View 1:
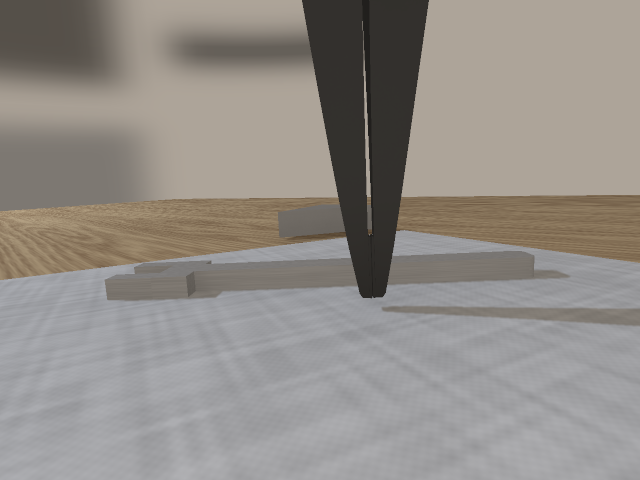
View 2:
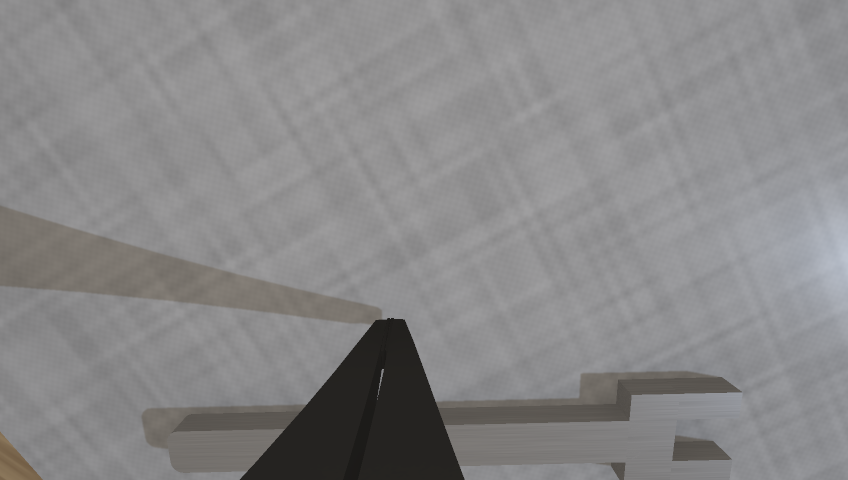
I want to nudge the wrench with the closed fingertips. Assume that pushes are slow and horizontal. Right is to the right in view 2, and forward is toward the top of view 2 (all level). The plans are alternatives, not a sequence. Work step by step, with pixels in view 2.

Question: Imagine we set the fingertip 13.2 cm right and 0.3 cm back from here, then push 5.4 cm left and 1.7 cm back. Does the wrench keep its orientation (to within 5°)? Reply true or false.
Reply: Center of mass: (477, 435)
Path: (833, 332) to (647, 386)
Looking along the push, its line passes 0.1 cm right of the center of mass.
That leaves almost no lever to turn it.
Answer: true

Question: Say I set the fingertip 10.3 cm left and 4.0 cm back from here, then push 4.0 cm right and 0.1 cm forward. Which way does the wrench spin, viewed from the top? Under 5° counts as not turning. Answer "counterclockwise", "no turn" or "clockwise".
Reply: Center of mass: (477, 435)
Path: (64, 445) to (191, 442)
The line of the push goes through the center of mass.
That leaves almost no lever to turn it.
Answer: no turn
